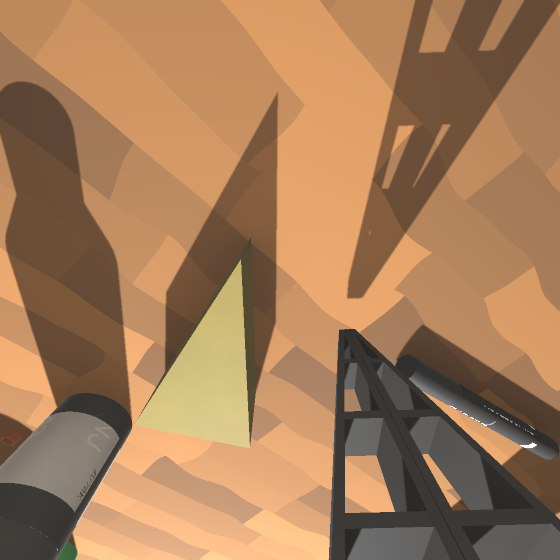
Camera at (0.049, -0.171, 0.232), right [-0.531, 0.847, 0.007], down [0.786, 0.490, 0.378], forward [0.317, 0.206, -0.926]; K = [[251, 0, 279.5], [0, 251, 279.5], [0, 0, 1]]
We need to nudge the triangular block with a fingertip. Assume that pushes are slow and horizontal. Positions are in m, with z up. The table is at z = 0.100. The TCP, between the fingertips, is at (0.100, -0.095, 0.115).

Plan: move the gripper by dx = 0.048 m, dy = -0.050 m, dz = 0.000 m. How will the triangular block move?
It slides along with almost no turn.

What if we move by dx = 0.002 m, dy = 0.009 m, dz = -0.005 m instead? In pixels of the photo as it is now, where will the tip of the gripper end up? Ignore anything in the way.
(354, 341)

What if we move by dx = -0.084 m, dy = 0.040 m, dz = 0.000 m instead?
(519, 251)

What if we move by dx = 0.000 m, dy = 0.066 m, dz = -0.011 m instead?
(422, 372)

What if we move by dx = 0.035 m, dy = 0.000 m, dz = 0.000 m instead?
(310, 380)

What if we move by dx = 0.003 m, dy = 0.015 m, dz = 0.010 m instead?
(369, 365)

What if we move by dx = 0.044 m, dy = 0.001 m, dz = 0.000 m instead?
(303, 390)
